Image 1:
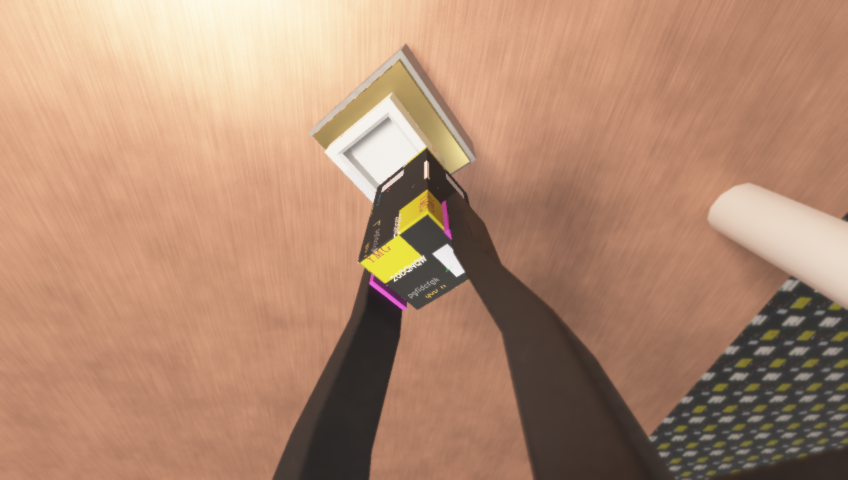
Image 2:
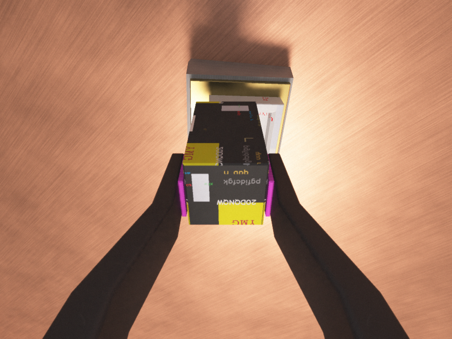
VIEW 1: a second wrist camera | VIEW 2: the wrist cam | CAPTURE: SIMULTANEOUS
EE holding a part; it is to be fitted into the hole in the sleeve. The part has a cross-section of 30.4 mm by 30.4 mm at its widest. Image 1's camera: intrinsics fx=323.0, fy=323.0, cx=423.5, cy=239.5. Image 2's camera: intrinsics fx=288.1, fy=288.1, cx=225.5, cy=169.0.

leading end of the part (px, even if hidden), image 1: (422, 189)
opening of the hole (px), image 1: (384, 161)
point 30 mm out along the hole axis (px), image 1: (375, 189)
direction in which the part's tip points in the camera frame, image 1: [0.00, -0.58, 0.82]
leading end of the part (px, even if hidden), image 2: (226, 127)
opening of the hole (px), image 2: (243, 136)
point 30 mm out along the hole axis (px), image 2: (250, 163)
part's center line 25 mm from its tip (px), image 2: (226, 152)
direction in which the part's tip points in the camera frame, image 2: [0.00, -0.58, 0.82]
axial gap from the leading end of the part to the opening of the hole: 20 mm
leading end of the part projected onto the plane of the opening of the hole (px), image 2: (223, 112)
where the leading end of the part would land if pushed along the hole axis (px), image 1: (424, 171)

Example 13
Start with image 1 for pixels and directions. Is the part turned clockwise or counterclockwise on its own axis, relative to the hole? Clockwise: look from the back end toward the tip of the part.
counterclockwise

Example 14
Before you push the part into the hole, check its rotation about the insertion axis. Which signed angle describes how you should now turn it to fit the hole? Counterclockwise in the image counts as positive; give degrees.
-3°

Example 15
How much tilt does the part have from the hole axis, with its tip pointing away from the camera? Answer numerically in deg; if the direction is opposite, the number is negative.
3

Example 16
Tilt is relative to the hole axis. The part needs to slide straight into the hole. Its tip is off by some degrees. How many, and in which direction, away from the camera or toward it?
3 degrees, away from the camera.

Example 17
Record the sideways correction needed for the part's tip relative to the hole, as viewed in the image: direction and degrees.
Right, 2°

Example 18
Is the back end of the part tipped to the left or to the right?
right

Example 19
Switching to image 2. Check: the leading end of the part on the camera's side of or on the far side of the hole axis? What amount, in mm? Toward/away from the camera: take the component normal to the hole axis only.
19 mm to the camera's side

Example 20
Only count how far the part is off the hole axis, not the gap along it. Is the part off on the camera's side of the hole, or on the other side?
the camera's side

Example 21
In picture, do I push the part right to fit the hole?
Yes

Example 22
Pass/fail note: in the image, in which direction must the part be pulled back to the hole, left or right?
Right
